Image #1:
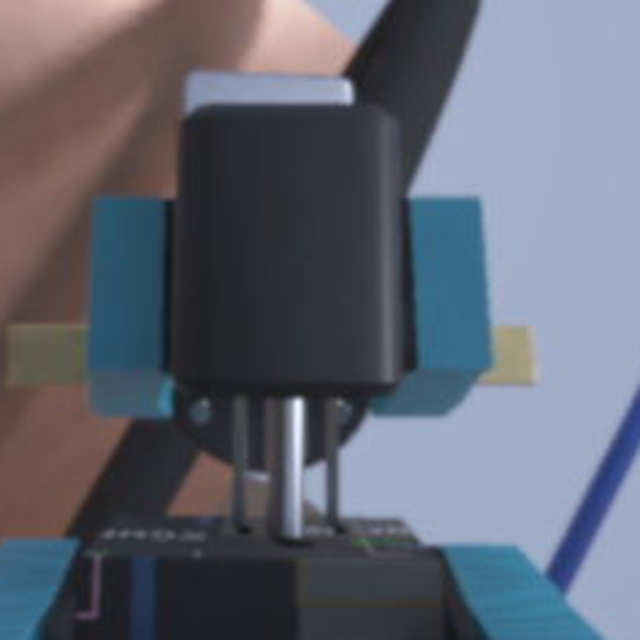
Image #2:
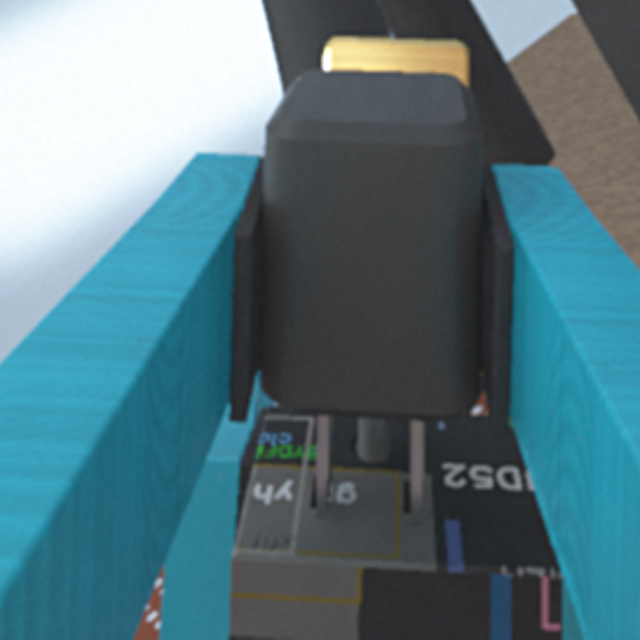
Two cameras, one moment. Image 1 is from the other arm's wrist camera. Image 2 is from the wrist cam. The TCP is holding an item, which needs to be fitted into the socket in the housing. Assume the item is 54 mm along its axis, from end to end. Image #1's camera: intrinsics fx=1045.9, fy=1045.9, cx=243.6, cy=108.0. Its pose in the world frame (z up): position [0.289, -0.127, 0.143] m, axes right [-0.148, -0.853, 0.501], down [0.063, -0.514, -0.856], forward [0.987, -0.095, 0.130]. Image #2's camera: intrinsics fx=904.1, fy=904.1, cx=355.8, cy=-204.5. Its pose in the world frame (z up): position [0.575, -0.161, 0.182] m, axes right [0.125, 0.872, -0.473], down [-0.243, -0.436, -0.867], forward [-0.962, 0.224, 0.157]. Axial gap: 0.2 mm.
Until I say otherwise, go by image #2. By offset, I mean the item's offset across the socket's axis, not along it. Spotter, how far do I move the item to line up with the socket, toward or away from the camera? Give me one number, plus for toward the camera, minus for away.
-2.9 mm
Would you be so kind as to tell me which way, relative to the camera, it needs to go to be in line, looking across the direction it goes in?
Away from the camera
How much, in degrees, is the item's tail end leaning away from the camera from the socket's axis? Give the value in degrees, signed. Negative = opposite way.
0
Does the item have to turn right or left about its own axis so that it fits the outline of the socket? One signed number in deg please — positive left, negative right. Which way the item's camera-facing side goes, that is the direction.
-1
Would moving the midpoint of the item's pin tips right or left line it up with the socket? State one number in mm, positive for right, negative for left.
-1.0
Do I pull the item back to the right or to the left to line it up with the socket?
left
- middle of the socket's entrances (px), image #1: (293, 536)
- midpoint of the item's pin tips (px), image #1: (285, 531)
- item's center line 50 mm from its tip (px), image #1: (287, 156)
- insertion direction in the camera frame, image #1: [-0.01, 0.97, -0.23]
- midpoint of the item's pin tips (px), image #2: (371, 482)
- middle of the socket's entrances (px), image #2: (365, 470)
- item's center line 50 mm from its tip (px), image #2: (376, 121)
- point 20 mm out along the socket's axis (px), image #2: (368, 326)
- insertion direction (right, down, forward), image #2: [-0.02, 1.00, -0.08]
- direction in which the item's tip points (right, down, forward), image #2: [-0.01, 1.00, -0.08]
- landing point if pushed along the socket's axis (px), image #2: (371, 483)
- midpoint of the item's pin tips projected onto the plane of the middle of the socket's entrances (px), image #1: (285, 532)
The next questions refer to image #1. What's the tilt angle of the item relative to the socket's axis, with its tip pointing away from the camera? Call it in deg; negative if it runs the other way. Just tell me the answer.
0
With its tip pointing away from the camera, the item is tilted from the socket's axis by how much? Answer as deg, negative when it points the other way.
0
